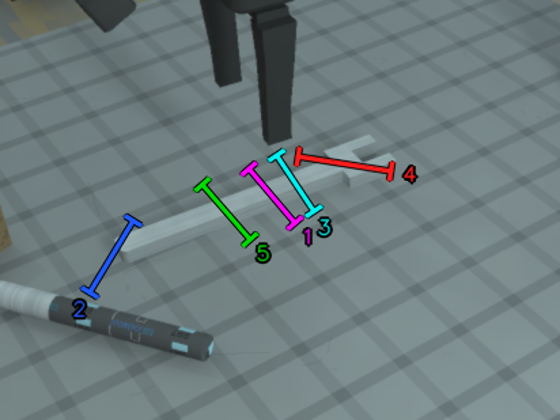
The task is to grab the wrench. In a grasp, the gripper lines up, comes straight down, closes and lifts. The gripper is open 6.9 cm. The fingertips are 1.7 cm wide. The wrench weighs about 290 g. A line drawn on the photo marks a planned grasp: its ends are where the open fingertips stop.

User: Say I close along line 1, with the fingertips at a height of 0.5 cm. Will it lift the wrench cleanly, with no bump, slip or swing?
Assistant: Yes.
